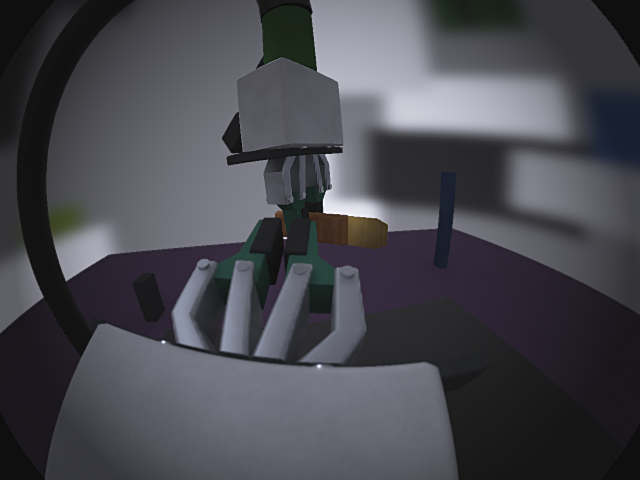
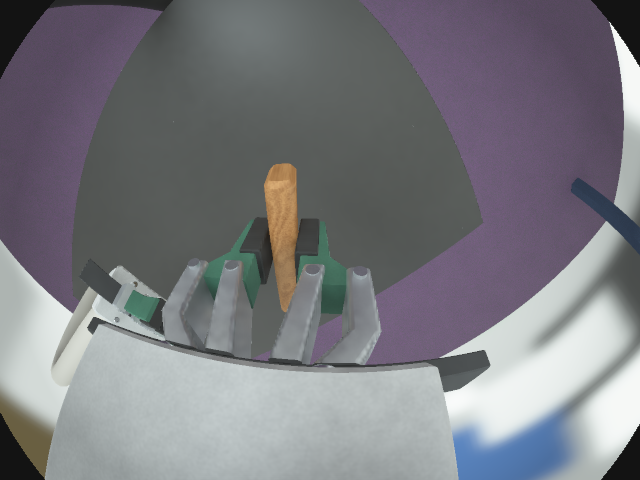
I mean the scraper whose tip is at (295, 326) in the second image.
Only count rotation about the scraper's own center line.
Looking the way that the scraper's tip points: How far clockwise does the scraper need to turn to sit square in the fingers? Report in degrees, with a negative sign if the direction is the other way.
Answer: 6
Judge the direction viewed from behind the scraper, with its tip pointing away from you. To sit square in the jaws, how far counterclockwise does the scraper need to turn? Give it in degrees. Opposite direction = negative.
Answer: -6
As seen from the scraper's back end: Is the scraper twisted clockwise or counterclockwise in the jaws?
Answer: counterclockwise
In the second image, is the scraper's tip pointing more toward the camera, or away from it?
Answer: away
